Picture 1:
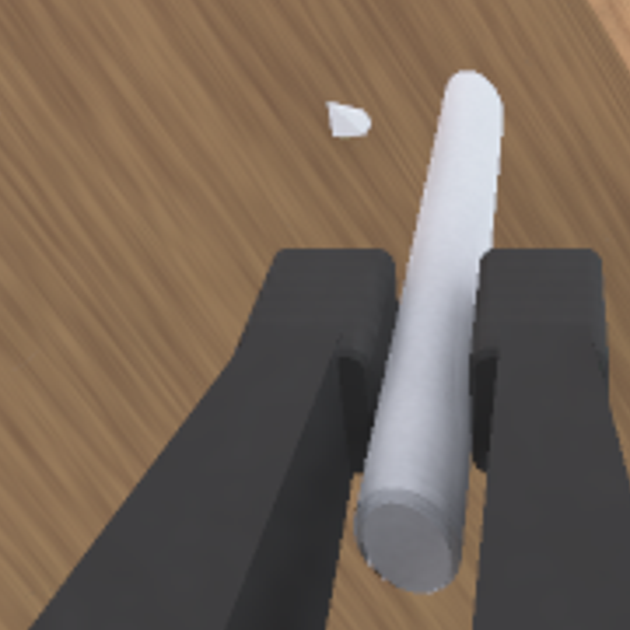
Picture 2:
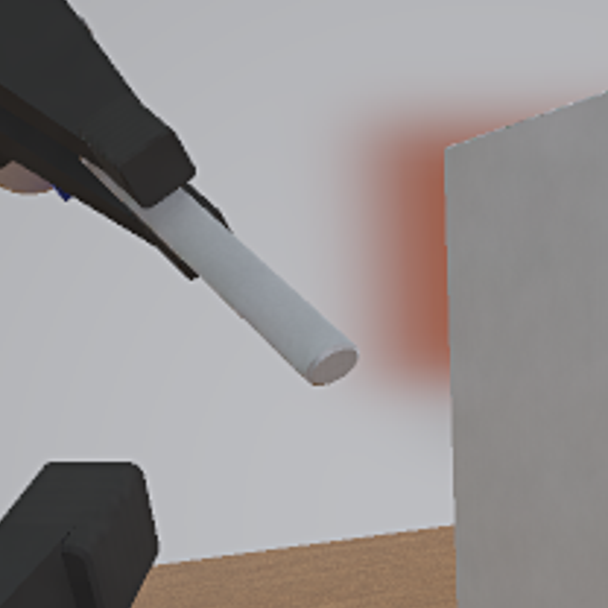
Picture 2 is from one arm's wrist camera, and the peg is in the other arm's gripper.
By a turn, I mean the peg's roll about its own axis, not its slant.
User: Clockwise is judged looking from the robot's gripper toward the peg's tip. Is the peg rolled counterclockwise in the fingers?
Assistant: yes
